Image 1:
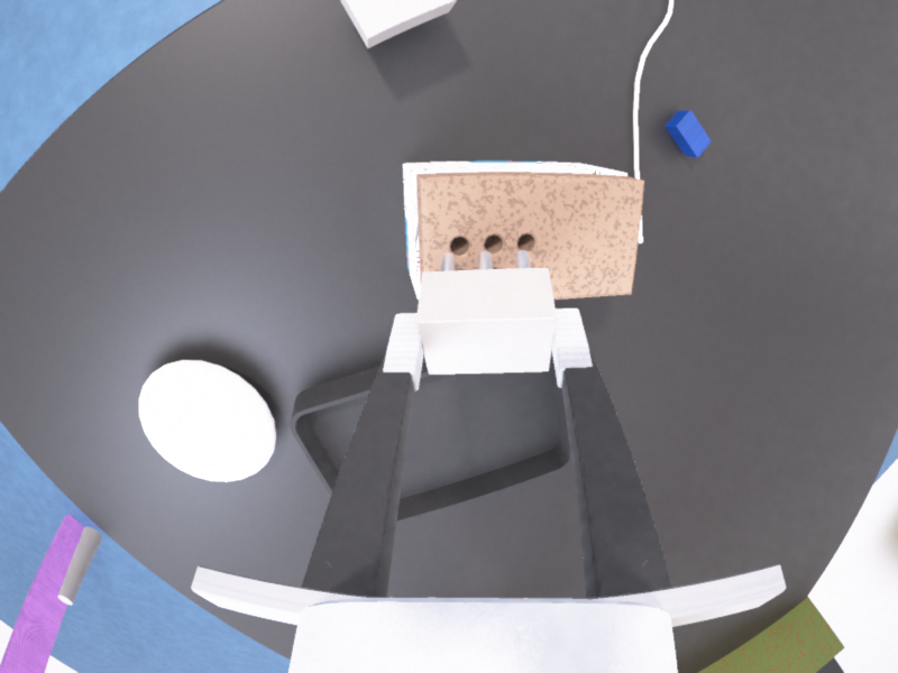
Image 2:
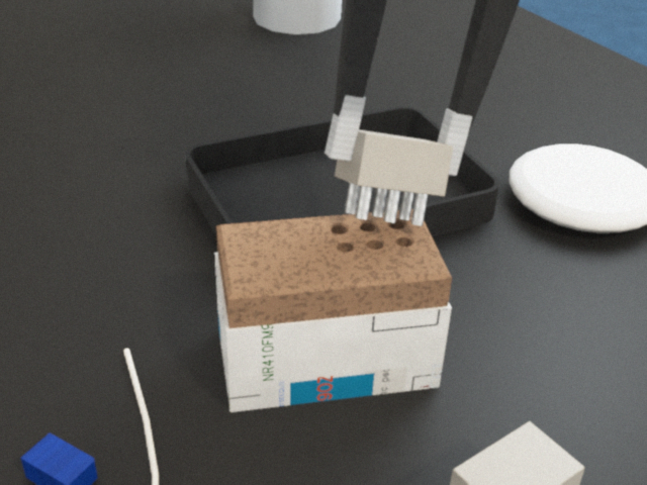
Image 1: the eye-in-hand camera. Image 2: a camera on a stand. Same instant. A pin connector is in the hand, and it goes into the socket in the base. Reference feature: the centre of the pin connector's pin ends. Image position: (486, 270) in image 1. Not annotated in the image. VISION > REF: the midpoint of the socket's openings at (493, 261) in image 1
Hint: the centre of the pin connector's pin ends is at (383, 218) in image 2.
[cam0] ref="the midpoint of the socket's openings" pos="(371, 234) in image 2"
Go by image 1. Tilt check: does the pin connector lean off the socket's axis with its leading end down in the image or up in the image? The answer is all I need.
Up

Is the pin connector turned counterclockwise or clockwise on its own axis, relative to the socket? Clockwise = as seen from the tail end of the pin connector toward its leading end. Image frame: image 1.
Counterclockwise

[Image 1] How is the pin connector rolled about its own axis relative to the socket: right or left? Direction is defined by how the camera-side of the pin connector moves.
Left

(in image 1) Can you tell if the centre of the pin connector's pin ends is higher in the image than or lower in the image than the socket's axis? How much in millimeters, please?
1.0 mm lower

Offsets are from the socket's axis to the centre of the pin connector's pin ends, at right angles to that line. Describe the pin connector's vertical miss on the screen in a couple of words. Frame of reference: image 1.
Too far down

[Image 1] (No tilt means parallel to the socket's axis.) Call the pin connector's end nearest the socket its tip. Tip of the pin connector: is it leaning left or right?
Right.

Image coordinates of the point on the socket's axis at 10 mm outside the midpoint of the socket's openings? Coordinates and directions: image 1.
(502, 270)

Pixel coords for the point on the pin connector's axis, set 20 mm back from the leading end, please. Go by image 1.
(487, 315)

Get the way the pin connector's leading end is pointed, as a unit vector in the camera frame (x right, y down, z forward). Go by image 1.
[0.04, -0.78, 0.63]

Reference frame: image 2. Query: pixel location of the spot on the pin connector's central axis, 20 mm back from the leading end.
(391, 168)

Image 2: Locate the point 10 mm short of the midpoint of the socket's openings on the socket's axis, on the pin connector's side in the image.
(373, 213)

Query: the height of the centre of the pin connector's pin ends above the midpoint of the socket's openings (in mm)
6.7

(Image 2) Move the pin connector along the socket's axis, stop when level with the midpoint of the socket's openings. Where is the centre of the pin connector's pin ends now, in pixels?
(382, 232)

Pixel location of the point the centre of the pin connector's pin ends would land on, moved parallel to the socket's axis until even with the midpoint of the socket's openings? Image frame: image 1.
(481, 264)

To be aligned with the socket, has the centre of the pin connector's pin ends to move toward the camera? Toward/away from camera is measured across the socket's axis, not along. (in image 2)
Yes
